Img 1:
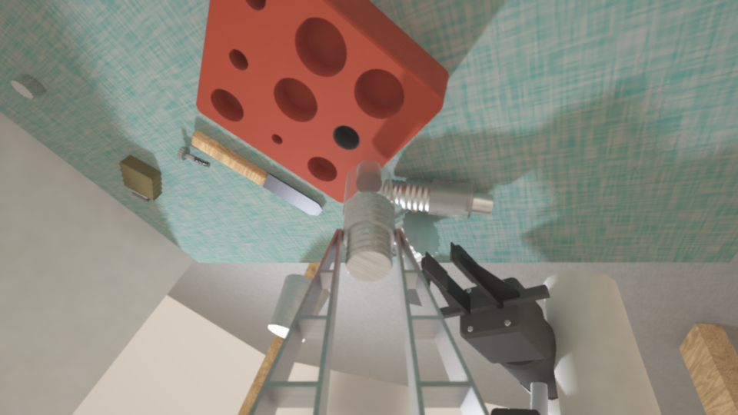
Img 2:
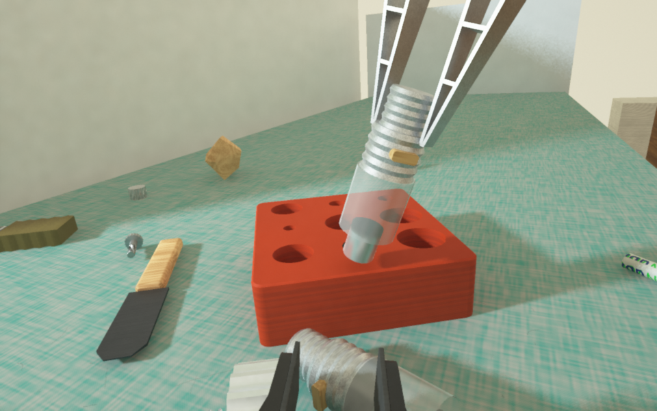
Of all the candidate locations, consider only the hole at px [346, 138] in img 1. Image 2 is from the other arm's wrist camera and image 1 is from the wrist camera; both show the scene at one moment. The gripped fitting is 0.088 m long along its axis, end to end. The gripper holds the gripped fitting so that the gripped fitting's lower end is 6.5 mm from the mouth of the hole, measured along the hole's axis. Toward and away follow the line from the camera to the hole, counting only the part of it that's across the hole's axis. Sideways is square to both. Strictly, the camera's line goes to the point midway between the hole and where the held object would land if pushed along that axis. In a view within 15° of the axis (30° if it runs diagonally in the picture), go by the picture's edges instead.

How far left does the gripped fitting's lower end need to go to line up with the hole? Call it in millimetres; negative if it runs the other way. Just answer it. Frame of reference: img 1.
23.3
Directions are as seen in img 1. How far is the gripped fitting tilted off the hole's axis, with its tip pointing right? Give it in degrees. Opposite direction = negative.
-10
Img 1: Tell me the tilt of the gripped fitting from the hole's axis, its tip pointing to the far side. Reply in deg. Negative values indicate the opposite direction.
16
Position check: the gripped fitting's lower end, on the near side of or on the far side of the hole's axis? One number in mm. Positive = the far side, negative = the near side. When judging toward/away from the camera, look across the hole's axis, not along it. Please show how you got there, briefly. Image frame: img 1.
Img 1: tip at [369, 169], hole at [346, 138]
Img 2: tip at [357, 254], hole at [358, 245]
Let g be the gap along the axis, d the offset away from img 1's camera, and s the offset to the right in img 1
s ≈ 23.3 mm
In img 1 it looks 10.5 mm out along the axis: 0.64 g + 0.77 d - 0.07 s = 10.5
In img 2 it looks -5.1 mm out along the axis: 0.9 g - 0.17 d - 0.4 s = -5.1
Solving: g = 6.6 mm, d = 10.2 mm
Final answer: 10.2
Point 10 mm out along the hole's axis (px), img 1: [341, 146]
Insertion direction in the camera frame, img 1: [0.27, -0.72, 0.64]
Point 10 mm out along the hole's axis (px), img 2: [357, 229]
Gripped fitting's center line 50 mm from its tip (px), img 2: [387, 169]
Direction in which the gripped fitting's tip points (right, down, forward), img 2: [-0.26, 0.88, 0.39]
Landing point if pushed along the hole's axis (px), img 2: [358, 265]
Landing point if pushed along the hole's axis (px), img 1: [371, 163]
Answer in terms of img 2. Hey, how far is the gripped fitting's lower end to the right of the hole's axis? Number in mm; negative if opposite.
-0.5
